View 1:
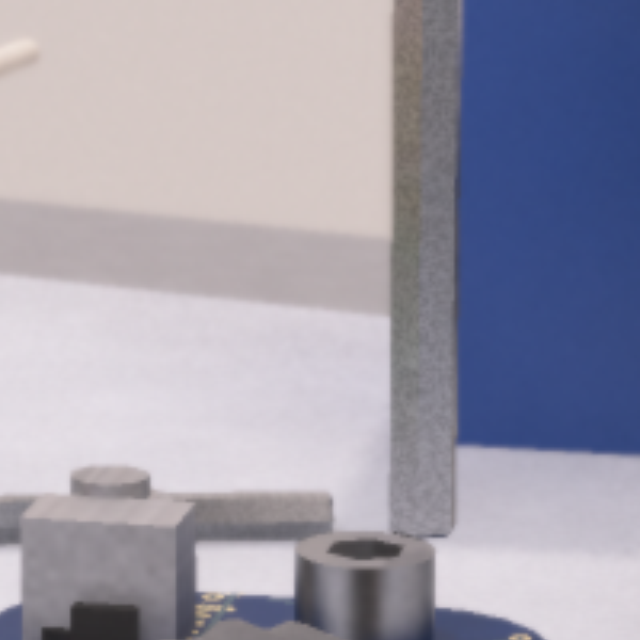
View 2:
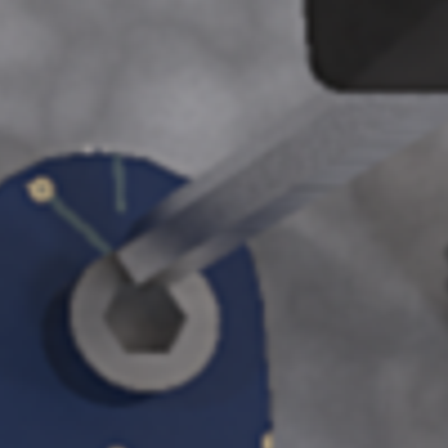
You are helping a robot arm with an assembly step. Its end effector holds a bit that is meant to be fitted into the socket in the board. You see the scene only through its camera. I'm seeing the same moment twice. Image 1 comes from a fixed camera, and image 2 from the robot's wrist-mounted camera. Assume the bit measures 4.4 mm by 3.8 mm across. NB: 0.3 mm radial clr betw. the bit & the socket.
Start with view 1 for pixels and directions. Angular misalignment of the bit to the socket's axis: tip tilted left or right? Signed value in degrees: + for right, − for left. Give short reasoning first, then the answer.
Tip at [422, 531]
30 mm back along its center line: [427, 32]
If it were straight, that would be at [431, 32]
The difference has a component of 3.9 px left
At about 17.19 px/mm, that's 3.9 / 17.19 = 0.2 mm
Its tail end leans asin(0.2 / 30) = 0° that way
Final answer: 0

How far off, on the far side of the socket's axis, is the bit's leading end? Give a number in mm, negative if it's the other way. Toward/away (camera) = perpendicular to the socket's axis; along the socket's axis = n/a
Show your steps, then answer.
View 1: tip at [422, 531], socket at [365, 549]
View 2: tip at [152, 254], socket at [144, 317]
Let g be the gap along the axis, d the offset away from view 1's camera, and s the offset to the right in view 1
s ≈ 3.5 mm
In view 1 it looks 1.2 mm out along the axis: 0.96 g + 0.27 d = 1.2
In view 2 it looks 2.4 mm out along the axis: 0.36 g - 0.87 d + 0.35 s = 2.4
Solving: g = 1.5 mm, d = -0.7 mm
Final answer: -0.7

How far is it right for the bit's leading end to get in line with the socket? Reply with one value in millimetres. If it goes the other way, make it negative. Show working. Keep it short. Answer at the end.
Tip at [422, 531], socket at [365, 549]
Gap along the axis ≈ 1.4 mm
Pushed straight in, it lands at [422, 553]
Its miss has a component of 56.5 px right
Scale that way ≈ 16.35 px/mm
Offset = 56.5 / 16.35 = 3.5 mm
Final answer: -3.5
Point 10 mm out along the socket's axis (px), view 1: [367, 389]
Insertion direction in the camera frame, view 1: [-0.04, 0.94, 0.35]
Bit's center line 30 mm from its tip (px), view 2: [350, 126]
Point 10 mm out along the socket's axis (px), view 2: [202, 283]
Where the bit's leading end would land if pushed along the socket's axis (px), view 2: [144, 259]

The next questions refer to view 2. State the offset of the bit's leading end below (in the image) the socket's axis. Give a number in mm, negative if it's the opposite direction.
-3.5
